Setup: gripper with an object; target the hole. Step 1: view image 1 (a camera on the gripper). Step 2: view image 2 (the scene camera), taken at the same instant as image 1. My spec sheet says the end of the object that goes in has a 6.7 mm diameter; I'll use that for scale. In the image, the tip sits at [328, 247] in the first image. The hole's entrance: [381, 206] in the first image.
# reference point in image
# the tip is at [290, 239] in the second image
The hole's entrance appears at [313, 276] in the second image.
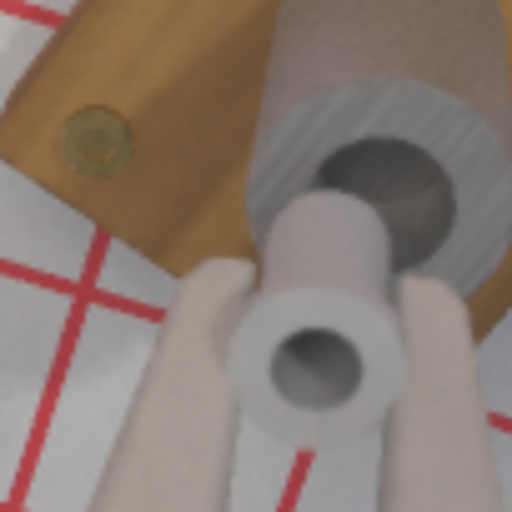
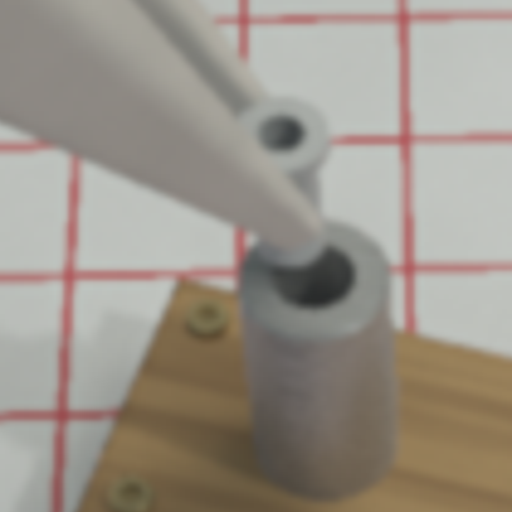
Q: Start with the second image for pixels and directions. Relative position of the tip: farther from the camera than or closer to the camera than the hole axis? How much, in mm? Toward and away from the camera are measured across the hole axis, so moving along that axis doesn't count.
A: 2 mm farther
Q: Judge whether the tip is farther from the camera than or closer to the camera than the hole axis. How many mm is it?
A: 2 mm farther
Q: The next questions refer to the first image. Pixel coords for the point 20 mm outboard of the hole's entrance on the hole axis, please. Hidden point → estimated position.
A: [373, 353]
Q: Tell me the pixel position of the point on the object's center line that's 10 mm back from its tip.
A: [321, 320]
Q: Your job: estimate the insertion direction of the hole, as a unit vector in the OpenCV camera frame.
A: [0.00, -0.40, 0.92]
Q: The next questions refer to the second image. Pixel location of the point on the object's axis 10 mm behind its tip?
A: [284, 175]
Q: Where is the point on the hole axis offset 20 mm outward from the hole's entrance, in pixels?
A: [303, 146]
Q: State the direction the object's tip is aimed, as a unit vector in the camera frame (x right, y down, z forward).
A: [-0.03, 0.54, 0.84]
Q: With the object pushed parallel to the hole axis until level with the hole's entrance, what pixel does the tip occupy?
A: [292, 258]
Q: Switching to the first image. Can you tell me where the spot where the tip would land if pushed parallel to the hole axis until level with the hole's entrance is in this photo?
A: [330, 226]
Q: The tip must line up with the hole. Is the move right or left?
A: Right
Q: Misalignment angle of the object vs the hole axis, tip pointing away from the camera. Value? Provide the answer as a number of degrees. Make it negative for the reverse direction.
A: 0
